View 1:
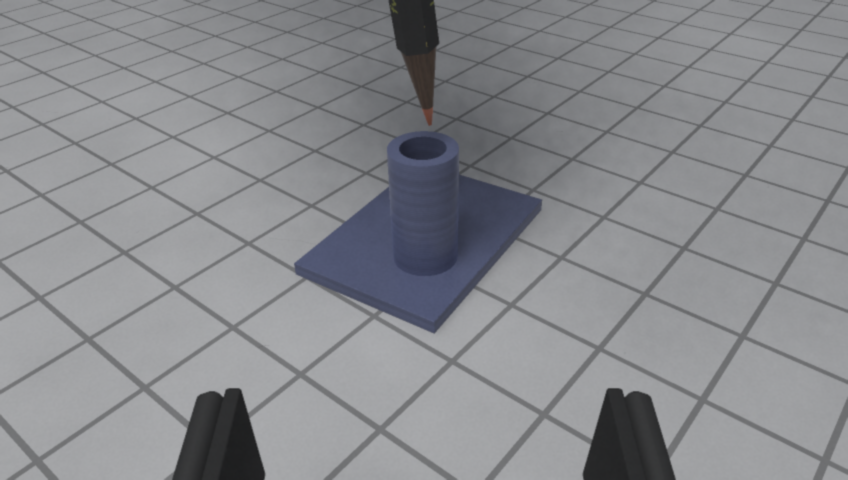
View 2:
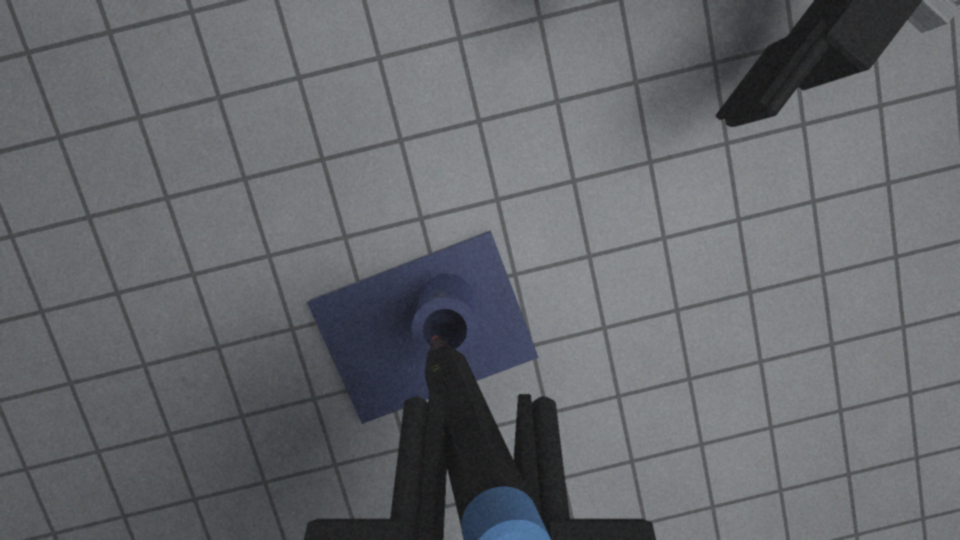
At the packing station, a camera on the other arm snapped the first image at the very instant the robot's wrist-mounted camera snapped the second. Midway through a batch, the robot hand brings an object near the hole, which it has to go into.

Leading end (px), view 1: [430, 124]
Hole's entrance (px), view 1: [422, 148]
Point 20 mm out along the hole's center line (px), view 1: [421, 79]
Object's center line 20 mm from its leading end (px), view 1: [419, 57]
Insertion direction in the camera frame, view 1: [0.02, 0.80, 0.60]
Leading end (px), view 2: [435, 337]
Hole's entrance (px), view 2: [445, 330]
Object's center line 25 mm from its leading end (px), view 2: [445, 367]
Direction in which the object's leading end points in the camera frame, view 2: [-0.18, -0.18, 0.97]
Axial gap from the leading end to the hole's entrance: 6.2 mm
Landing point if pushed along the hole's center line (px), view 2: [435, 330]
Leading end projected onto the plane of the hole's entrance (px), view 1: [430, 144]
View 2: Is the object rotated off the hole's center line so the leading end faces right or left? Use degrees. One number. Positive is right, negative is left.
-8
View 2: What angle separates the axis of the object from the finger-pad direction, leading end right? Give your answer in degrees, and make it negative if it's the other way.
-10
